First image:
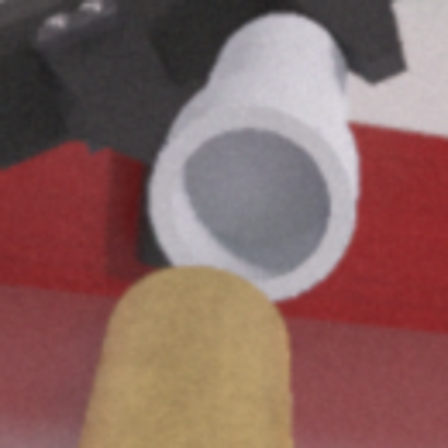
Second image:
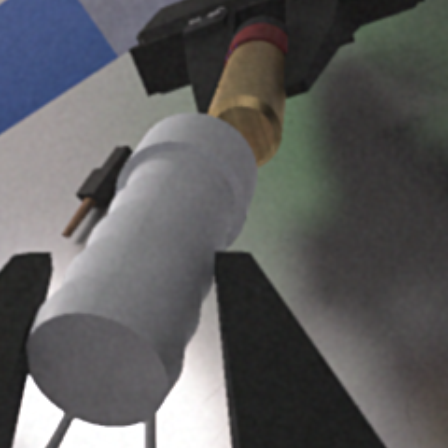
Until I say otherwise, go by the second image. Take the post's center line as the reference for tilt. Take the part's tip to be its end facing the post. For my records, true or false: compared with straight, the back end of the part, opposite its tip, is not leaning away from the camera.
False

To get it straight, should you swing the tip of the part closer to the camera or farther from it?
farther

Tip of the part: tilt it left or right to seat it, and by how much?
Left by 4°

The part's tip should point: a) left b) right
a

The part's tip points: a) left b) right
b

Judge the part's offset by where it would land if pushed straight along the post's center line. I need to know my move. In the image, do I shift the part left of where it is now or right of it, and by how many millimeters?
Right of it, 7.7 mm

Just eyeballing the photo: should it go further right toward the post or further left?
It should go further right.

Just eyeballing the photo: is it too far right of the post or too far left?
It's too far left.

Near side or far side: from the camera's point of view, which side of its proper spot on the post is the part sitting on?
Near side

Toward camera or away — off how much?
1.2 mm toward the camera.

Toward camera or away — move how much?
1.2 mm away from the camera.
